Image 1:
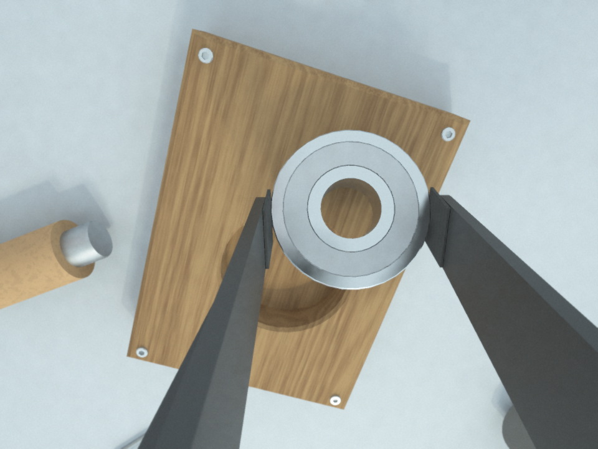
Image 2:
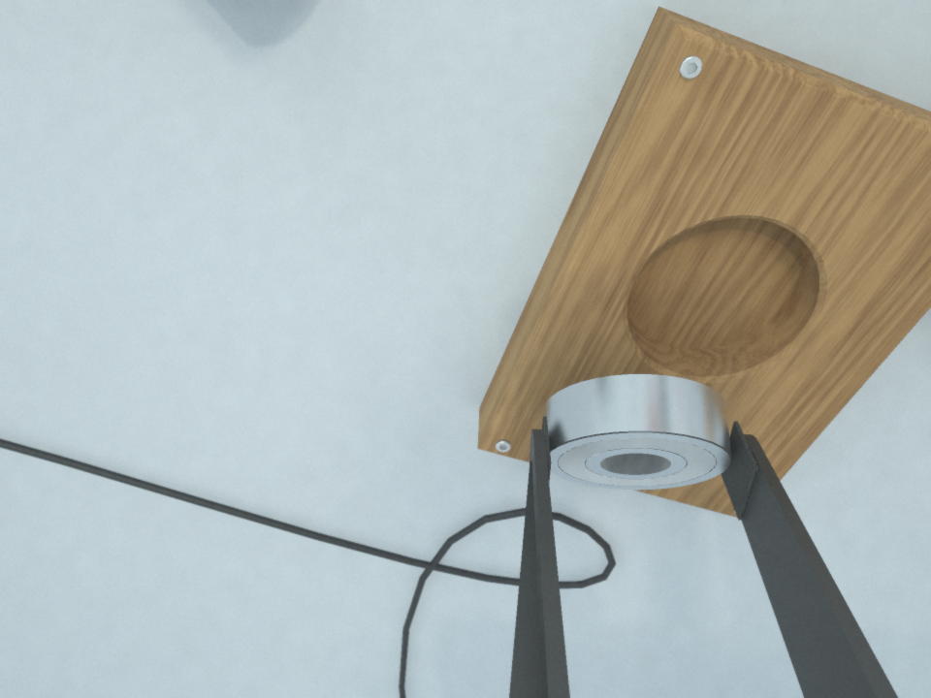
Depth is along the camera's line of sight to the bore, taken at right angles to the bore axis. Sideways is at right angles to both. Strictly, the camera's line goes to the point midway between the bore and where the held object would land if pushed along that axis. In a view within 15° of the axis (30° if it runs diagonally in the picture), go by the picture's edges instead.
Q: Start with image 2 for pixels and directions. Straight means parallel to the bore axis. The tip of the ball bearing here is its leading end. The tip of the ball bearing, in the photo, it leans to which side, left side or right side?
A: right

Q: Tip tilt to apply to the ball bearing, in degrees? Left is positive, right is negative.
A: +12.1°

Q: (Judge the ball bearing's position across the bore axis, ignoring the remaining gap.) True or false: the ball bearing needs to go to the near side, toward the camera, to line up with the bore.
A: True

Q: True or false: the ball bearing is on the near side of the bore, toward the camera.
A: False

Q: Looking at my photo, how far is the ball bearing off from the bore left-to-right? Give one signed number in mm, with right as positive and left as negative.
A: -26.8 mm

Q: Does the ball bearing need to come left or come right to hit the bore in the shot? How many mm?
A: Right, 26.8 mm

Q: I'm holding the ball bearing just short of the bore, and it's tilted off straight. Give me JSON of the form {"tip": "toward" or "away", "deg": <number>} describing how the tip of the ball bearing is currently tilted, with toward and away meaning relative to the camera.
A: {"tip": "toward", "deg": 24.2}
